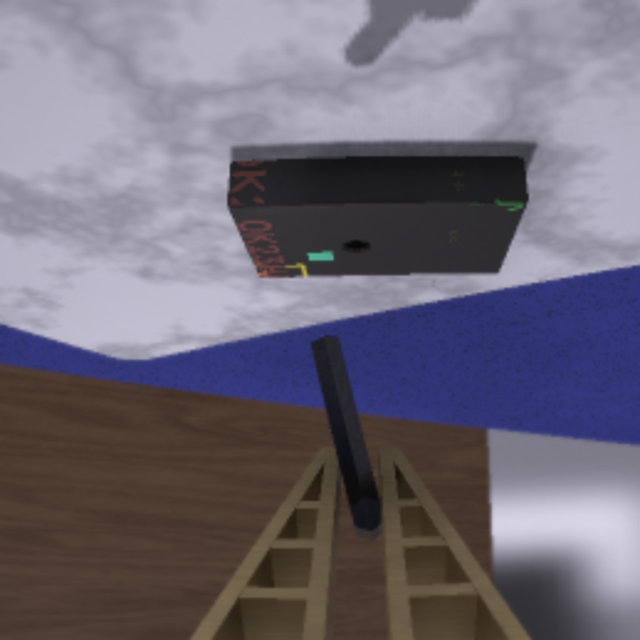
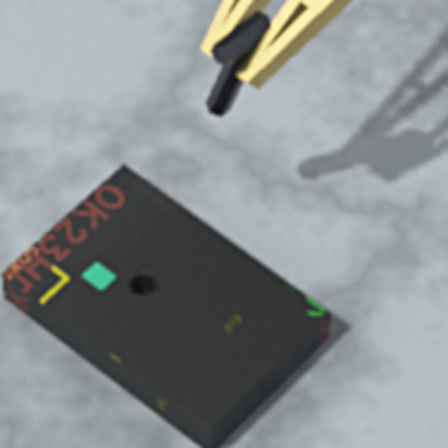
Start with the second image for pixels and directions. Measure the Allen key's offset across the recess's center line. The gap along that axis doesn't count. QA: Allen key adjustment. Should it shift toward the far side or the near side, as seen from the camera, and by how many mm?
Near side, 24.4 mm
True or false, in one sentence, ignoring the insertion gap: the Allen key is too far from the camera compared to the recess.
True, it is too far from the camera.
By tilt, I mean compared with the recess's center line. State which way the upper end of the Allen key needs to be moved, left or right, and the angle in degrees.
Left, 14 degrees
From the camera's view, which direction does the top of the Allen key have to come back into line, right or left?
Left
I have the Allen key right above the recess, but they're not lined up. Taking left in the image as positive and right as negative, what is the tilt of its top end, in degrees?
-14°
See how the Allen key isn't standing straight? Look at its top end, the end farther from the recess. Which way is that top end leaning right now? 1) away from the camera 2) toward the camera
2
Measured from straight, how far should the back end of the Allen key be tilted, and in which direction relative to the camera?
4°, away from the camera
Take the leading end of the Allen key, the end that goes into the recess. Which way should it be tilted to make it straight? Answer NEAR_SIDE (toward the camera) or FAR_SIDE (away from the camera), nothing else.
NEAR_SIDE
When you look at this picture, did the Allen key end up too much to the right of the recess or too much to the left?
right
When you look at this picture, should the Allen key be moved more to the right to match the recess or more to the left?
left
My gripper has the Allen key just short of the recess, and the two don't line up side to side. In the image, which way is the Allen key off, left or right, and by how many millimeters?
Right, 15.8 mm
